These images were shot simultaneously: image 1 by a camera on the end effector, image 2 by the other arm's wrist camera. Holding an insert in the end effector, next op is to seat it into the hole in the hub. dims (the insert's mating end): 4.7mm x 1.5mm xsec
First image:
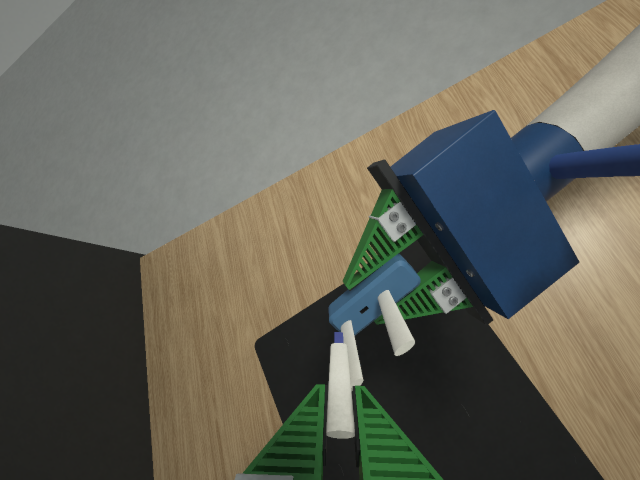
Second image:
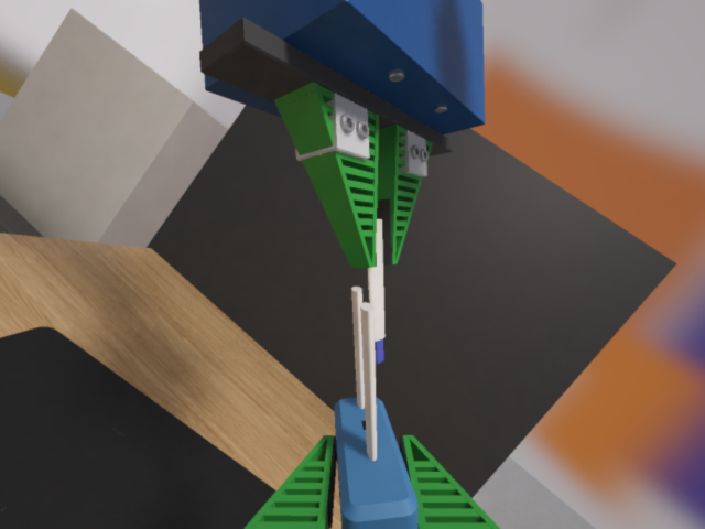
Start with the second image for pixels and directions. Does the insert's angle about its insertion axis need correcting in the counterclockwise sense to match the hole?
Yes.
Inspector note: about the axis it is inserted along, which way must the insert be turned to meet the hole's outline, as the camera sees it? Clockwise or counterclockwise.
counterclockwise
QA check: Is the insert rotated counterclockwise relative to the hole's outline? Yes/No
No
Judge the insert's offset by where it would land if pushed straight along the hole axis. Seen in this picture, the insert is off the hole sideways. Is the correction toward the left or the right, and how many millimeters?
Toward the left, 6.1 mm
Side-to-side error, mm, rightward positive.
6.1 mm
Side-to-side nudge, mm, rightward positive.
-6.1 mm
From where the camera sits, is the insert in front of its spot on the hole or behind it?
behind
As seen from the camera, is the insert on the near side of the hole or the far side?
far
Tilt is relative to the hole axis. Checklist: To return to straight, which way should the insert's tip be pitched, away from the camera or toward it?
The tip should be pitched 3° away from the camera.
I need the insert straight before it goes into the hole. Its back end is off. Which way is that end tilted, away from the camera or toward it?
Away from the camera.
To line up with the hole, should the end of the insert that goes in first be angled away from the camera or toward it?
away
